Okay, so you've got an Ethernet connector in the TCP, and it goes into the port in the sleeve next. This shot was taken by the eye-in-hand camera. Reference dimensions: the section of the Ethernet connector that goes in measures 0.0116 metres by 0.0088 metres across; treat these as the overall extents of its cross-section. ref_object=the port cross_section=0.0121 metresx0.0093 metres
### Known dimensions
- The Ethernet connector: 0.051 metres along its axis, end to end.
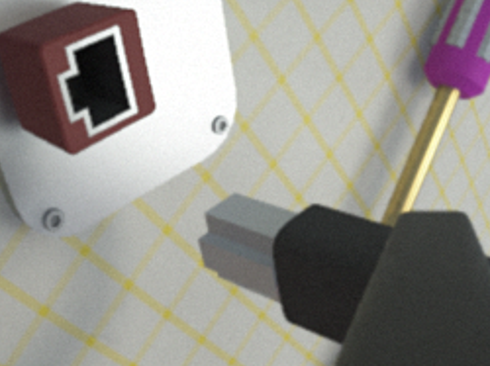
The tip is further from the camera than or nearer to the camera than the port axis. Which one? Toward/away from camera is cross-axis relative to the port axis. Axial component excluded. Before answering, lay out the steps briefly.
Tip at [224, 234], port at [102, 81]
Gap along the axis ≈ 12.8 mm
Pushed straight in, it lands at [176, 210]
Its miss has a component of 118.2 px further from the camera
Scale that way ≈ 5.14 px/mm
Offset = 118.2 / 5.14 = 23.0 mm
Answer: Further

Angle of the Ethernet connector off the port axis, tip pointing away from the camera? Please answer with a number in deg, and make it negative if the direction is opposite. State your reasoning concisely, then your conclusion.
If it were straight, the Ethernet connector would be seen about 45° from end-on
It's seen about 49° from end-on
Its tail end leans 49 - 45 = 4° further from the camera, so its tip points nearer to the camera
Answer: -4

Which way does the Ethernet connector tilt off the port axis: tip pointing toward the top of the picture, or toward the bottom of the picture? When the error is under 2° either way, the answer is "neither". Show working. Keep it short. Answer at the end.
Tip at [224, 234]
20 mm back along its center line: [329, 273]
If it were straight, that would be at [320, 281]
The difference has a component of 9.5 px toward the top of the picture
At about 7.35 px/mm, that's 9.5 / 7.35 = 1.3 mm
Its tail end leans asin(1.3 / 20) = 4° that way, so its tip points toward the bottom of the picture
Answer: Down

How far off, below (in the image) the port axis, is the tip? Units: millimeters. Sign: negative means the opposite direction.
13.6
